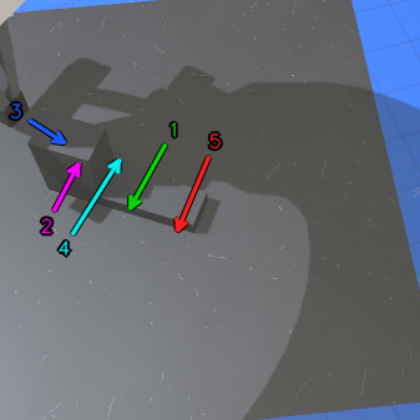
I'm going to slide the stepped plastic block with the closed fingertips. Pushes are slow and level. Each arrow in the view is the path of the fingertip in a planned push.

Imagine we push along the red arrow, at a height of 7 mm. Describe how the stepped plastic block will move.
It slides, and turns clockwise by about 30° (seen from above).
